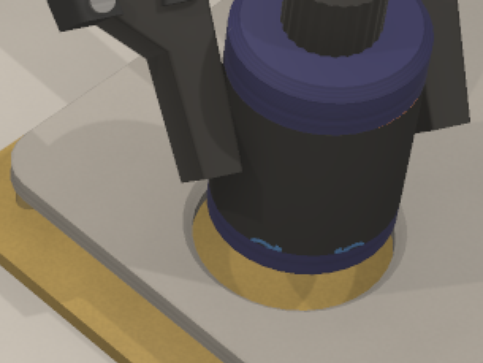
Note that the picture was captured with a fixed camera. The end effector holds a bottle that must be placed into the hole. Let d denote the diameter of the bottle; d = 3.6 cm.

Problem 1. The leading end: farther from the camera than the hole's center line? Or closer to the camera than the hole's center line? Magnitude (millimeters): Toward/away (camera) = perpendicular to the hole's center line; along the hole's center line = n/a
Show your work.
Leading end at (300, 208), hole at (294, 225)
Gap along the axis ≈ 6.2 mm
Pushed straight in, it lands at (297, 230)
Its miss has a component of 4.7 px closer to the camera
Scale that way ≈ 3.92 px/mm
Offset = 4.7 / 3.92 = 1.2 mm
Answer: 1.2 mm closer

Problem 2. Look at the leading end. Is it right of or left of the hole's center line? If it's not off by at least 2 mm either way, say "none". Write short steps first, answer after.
Leading end at (300, 208), hole at (294, 225)
Gap along the axis ≈ 6.2 mm
Pushed straight in, it lands at (297, 230)
Its miss has a component of 3.3 px right
Scale that way ≈ 5.26 px/mm
Offset = 3.3 / 5.26 = 0.6 mm
Answer: none
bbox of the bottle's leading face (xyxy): [217, 147, 385, 273]
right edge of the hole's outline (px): (396, 240)
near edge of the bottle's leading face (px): (290, 272)
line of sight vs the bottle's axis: 42°
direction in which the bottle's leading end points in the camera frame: [0.02, 0.58, 0.81]
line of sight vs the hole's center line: 42°
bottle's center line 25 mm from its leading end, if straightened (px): (315, 117)
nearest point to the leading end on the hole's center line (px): (298, 203)
